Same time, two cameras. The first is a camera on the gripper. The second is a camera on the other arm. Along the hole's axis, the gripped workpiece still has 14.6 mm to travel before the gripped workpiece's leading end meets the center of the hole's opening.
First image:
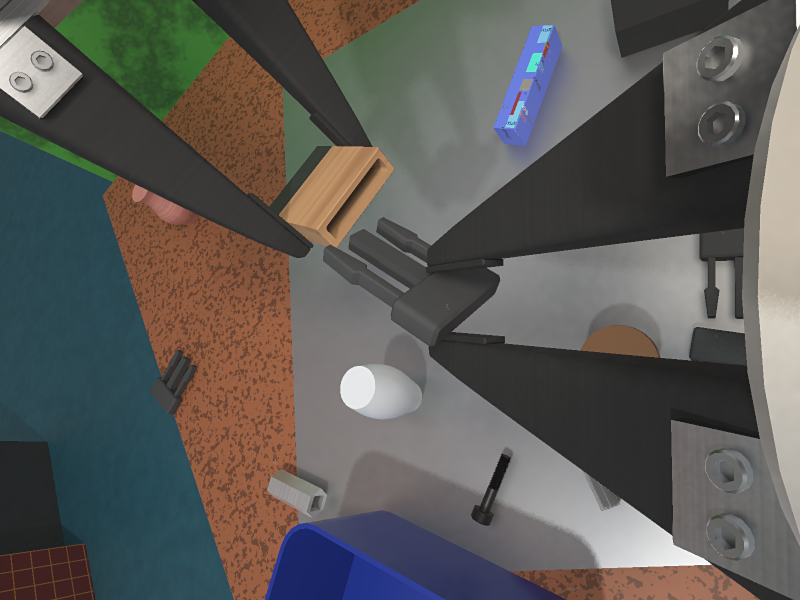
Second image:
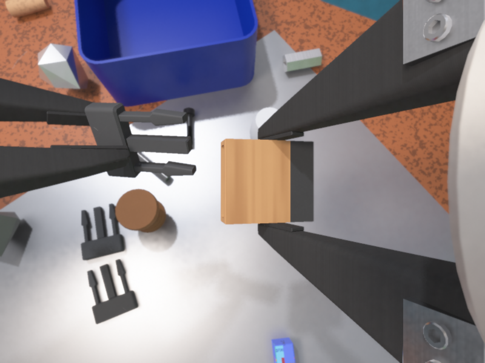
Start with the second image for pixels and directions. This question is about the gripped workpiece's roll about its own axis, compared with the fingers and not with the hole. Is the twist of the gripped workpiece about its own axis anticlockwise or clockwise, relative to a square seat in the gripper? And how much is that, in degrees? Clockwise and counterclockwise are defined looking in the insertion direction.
anticlockwise, 30°
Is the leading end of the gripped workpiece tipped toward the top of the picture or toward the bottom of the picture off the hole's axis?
down
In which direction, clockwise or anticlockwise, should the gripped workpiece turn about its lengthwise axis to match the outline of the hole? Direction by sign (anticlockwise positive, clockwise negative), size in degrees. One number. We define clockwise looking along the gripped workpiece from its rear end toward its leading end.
+34
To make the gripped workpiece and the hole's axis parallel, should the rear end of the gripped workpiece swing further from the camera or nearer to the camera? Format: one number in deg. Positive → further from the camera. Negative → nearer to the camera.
-27
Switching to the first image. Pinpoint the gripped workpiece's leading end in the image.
(354, 238)
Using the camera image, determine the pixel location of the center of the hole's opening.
(357, 197)
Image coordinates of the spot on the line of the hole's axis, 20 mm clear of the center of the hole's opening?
(393, 203)
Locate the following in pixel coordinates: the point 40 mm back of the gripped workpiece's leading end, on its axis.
(455, 301)
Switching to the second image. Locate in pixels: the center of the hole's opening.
(222, 181)
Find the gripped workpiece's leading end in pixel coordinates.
(190, 145)
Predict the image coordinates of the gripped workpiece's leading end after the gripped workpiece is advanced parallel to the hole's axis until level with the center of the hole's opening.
(222, 146)
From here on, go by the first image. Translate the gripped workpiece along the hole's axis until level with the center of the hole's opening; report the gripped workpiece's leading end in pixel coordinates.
(330, 232)
